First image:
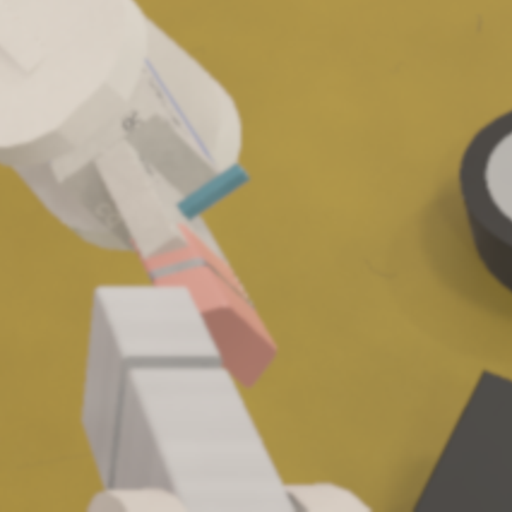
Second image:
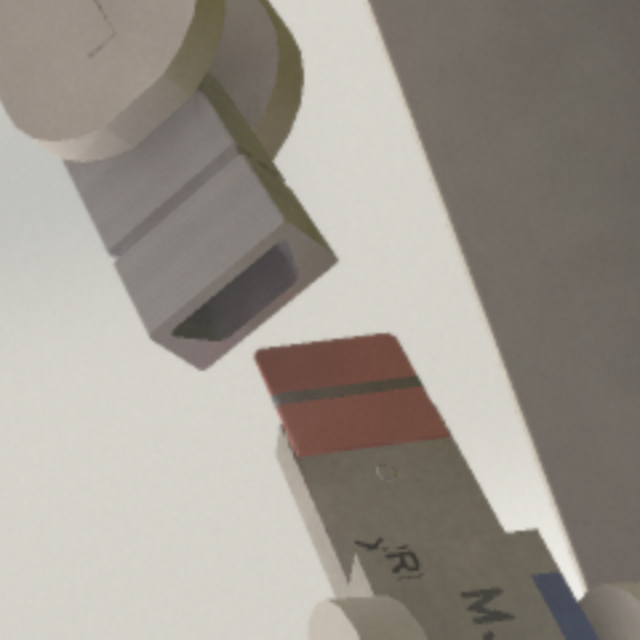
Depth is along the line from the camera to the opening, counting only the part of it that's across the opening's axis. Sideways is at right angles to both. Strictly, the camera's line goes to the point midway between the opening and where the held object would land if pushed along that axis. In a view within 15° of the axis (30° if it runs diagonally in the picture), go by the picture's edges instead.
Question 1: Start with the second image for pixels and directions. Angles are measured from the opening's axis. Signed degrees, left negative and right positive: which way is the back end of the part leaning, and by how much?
-5°
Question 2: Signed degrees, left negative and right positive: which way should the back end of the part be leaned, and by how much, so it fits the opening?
+5°
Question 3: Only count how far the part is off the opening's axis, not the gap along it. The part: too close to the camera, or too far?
Too far
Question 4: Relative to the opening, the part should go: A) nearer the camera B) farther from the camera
A
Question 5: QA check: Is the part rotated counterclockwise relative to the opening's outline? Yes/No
No
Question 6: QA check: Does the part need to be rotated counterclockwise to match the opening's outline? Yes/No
Yes
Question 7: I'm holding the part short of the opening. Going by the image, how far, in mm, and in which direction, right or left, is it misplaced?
2.8 mm, right
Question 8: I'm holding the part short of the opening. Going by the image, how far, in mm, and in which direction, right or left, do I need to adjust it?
2.8 mm, left
